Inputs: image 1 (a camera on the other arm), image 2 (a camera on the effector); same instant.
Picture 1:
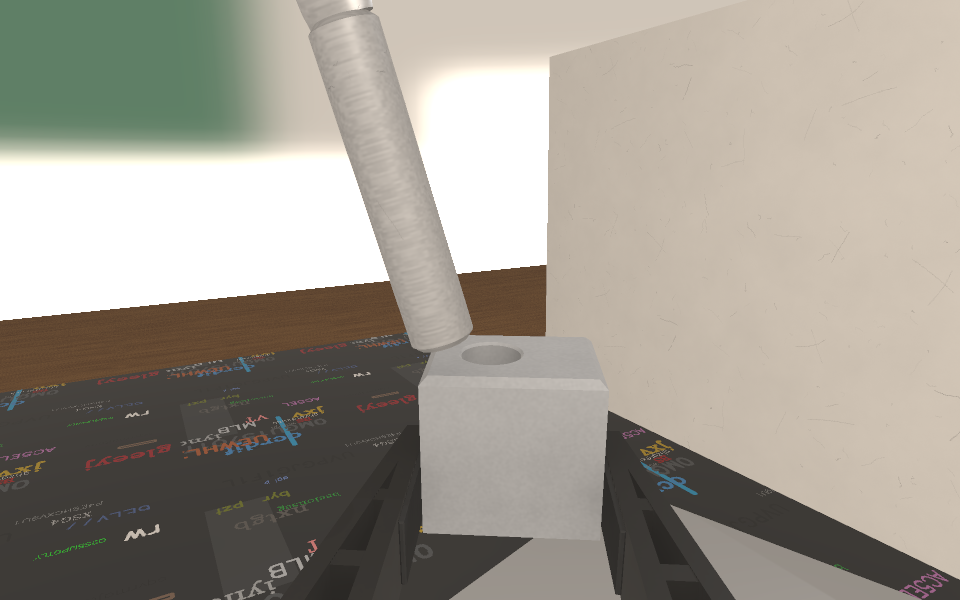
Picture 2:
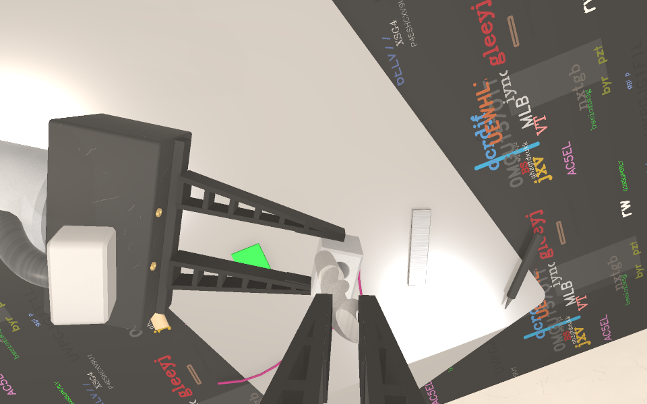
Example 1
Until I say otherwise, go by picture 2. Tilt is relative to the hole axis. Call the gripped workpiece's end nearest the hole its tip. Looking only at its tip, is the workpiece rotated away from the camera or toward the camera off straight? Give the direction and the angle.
Away from the camera, 15°
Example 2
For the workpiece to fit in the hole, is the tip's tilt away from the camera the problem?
Yes
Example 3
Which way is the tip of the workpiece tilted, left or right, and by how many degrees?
Left, 4 degrees
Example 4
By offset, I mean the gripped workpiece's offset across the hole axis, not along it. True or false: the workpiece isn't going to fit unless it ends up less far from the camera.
False
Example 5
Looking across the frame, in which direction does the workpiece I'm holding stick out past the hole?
To the left.
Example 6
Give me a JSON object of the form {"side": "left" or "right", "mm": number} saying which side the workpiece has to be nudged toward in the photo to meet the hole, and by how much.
{"side": "right", "mm": 8.3}
